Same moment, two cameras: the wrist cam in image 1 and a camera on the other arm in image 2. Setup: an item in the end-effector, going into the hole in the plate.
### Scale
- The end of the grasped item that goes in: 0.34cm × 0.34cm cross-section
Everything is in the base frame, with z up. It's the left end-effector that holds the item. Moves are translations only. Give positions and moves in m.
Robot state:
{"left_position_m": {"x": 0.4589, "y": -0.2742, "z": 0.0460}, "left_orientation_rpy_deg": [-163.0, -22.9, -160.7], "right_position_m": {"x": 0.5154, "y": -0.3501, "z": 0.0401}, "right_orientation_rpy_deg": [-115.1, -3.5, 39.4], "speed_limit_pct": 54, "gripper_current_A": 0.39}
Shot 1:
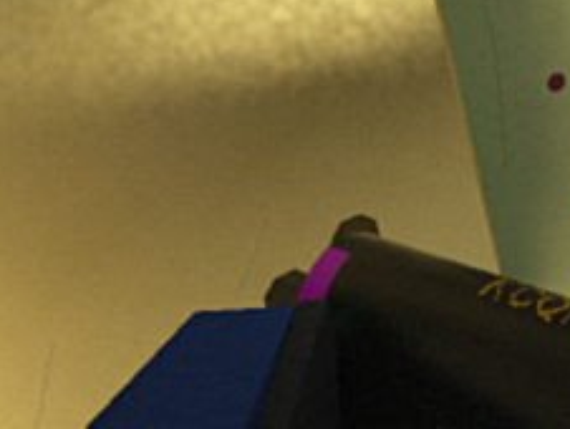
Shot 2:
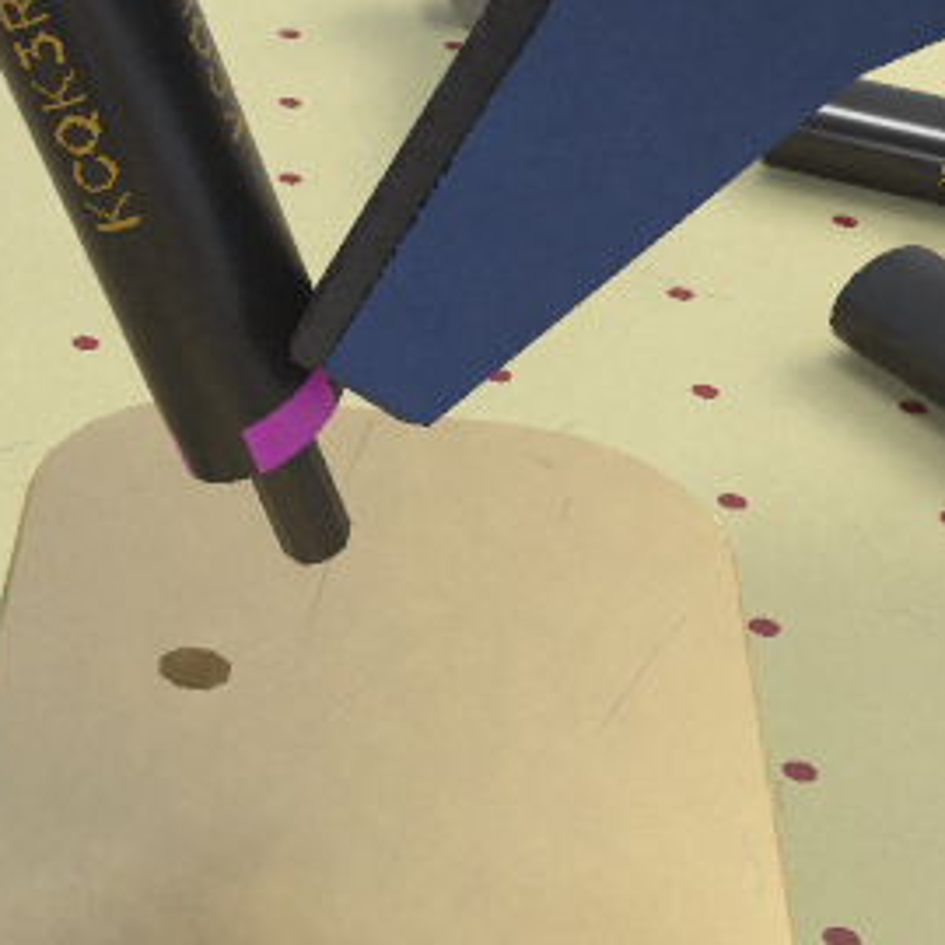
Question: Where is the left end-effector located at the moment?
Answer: {"x": 0.4589, "y": -0.2742, "z": 0.0460}

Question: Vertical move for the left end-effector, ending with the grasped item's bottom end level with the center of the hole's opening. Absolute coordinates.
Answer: {"x": 0.4589, "y": -0.2742, "z": 0.0351}

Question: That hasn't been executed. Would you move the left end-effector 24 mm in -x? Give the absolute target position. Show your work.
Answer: Now at {"x": 0.4589, "y": -0.2742, "z": 0.0460}
Move by {"x": -0.0240, "y": 0.0000, "z": 0.0000}
x: 0.4589 - 0.0240 = 0.4349
y: -0.2742 + 0.0000 = -0.2742
z: 0.0460 + 0.0000 = 0.0460
So: {"x": 0.4349, "y": -0.2742, "z": 0.0460}
